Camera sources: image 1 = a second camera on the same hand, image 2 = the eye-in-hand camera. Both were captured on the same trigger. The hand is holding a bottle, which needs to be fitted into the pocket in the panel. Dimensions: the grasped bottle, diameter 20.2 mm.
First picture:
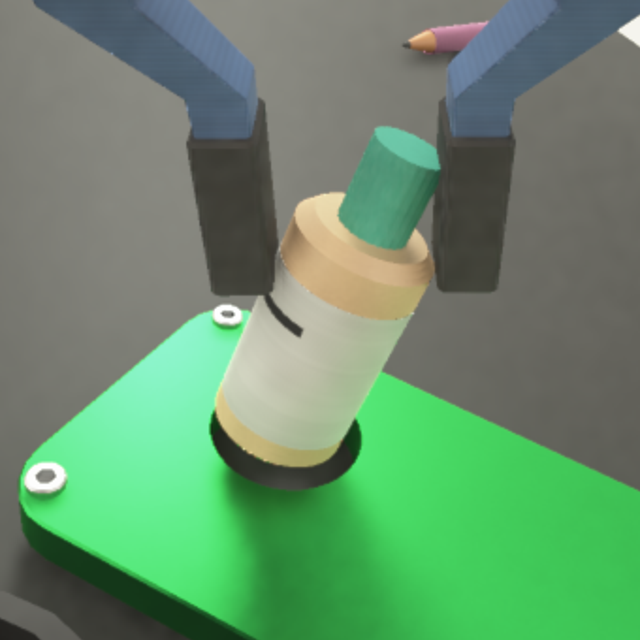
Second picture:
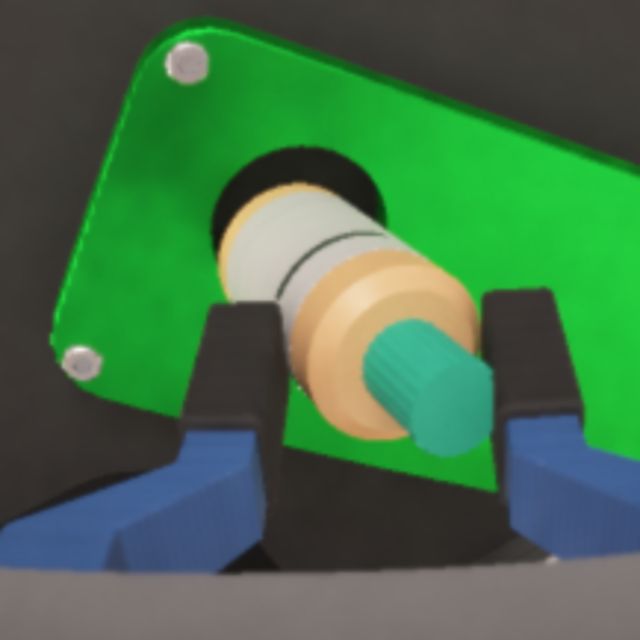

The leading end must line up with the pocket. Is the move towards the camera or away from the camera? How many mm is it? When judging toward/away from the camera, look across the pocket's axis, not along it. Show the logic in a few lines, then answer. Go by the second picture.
The second picture: leading end at (287,253), pocket at (299,230)
The first picture: leading end at (274,426), pocket at (287,430)
Let g be the gap along the axis, d the offset away from the second picture's camera, and s the offset to the right in the second picture
s ≈ -2.5 mm
In the second picture it looks 2.5 mm out along the axis: 0.41 g + 0.91 d + 0.02 s = 2.5
In the first picture it looks 0.2 mm out along the axis: 0.7 g - 0.69 d + 0.19 s = 0.2
Solving: g = 2.6 mm, d = 1.6 mm
=> towards, 1.6 mm
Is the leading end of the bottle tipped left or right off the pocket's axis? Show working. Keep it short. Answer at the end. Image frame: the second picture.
Leading end at (287,253)
30 mm back along its center line: (377,336)
If it were straight, that would be at (321,366)
The difference has a component of 61.9 px right
At about 9.11 px/mm, that's 61.9 / 9.11 = 6.8 mm
Its back end leans asin(6.8 / 30) = 13° that way, so its leading end points left
=> left
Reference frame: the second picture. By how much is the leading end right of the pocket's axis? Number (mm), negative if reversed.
-2.5
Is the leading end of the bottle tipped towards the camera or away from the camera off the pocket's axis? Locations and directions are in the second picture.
away
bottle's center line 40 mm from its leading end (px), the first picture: (380,210)
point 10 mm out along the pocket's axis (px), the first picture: (296,384)
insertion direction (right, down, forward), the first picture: [-0.22, 0.76, 0.61]
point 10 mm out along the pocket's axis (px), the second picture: (310,260)
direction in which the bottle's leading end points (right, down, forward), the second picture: [-0.40, -0.18, 0.90]
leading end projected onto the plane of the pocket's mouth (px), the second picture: (285,246)
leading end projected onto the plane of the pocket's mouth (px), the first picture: (272,438)
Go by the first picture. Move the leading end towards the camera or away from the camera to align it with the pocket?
away
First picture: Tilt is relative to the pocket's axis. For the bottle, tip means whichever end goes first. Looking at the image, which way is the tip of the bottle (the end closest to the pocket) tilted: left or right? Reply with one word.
left
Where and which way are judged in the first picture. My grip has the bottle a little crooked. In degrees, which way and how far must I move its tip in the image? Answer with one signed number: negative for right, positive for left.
-12°
